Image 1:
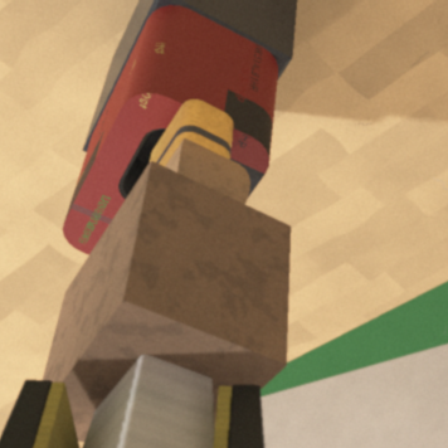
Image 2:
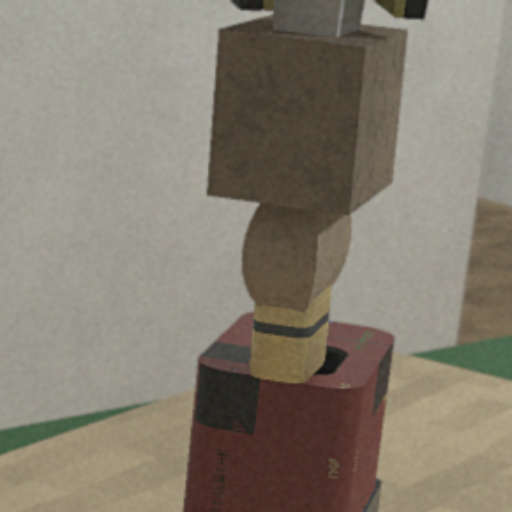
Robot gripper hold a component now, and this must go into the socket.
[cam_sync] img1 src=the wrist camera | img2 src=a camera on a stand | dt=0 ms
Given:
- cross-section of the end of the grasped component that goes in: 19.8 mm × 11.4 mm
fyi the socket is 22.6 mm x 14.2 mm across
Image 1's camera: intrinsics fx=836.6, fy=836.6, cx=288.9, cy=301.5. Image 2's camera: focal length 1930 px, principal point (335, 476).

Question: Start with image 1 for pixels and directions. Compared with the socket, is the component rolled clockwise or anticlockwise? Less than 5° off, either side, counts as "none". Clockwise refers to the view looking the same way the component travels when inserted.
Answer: none
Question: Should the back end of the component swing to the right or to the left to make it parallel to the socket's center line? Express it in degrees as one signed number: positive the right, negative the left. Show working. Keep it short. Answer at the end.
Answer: Leading end at (192, 138)
50 mm back along its center line: (162, 325)
If it were straight, that would be at (155, 324)
The difference has a component of 7.7 px to the right
At about 5.99 px/mm, that's 7.7 / 5.99 = 1.3 mm
Its back end leans asin(1.3 / 50) = 1° that way, so its leading end points to the left
So: -1
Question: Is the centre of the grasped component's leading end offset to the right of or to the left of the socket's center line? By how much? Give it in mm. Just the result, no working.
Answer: 4.0 mm right
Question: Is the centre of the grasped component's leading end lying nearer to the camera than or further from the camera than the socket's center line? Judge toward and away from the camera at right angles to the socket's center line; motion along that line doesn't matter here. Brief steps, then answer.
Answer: Image 1: leading end at (192, 138), socket at (164, 174)
Image 2: leading end at (287, 368), socket at (303, 357)
Let g be the gap along the axis, d the offset away from image 1's camera, and s the offset to the right in image 1
s ≈ 4.0 mm
In image 1 it looks -8.7 mm out along the axis: 0.67 g + 0.74 d - 0.01 s = -8.7
In image 2 it looks -2.6 mm out along the axis: 0.97 g + 0.26 d - 0.02 s = -2.6
Solving: g = 0.7 mm, d = -12.3 mm
So: Nearer
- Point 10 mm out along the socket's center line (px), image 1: (157, 205)
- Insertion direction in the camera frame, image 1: [0.05, -0.76, 0.65]
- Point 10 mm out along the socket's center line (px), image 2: (309, 308)
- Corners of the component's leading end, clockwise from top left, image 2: (247, 376), (272, 353), (325, 361), (302, 385)
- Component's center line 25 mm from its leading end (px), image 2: (298, 241)
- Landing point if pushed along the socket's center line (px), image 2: (287, 371)
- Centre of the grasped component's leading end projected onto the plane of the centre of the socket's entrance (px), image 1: (192, 136)
